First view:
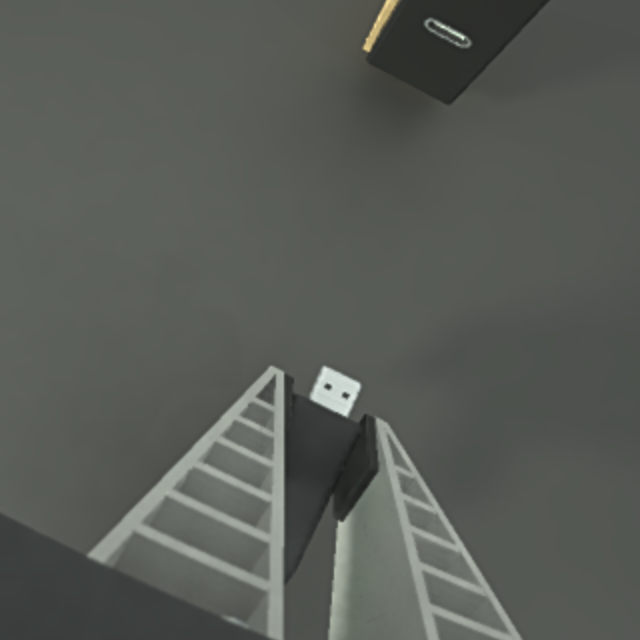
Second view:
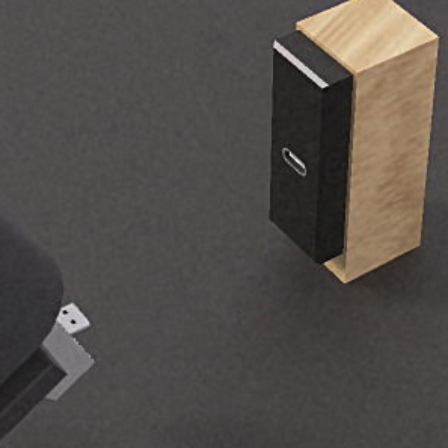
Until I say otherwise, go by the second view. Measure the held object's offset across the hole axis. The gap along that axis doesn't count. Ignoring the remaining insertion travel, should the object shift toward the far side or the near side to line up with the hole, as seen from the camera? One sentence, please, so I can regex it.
It should shift toward the far side.

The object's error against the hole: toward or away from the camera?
Toward

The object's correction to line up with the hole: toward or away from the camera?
Away

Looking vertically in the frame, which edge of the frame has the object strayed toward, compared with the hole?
The bottom edge
